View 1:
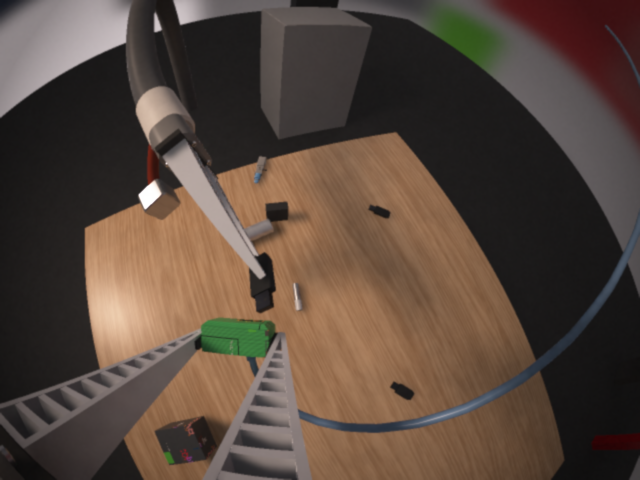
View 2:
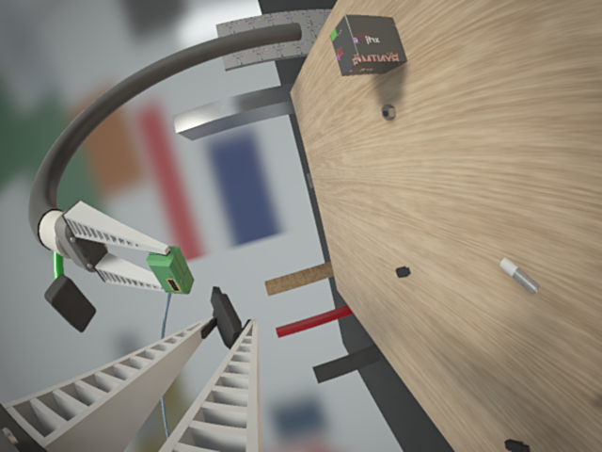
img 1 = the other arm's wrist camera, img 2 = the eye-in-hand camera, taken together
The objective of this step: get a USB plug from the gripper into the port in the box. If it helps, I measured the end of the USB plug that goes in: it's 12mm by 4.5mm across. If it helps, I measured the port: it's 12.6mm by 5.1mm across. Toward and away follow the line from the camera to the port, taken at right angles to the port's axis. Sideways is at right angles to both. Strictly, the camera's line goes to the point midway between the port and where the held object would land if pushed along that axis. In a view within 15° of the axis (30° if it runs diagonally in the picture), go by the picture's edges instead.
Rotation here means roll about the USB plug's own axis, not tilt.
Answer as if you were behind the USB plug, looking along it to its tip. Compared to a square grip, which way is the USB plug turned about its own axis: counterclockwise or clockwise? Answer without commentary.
clockwise
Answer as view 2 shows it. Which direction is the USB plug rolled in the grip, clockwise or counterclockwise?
clockwise
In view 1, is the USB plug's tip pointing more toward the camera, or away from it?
toward
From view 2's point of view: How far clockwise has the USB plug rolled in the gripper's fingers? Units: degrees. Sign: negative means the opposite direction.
22
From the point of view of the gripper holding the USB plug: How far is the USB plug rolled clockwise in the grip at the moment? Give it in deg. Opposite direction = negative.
22
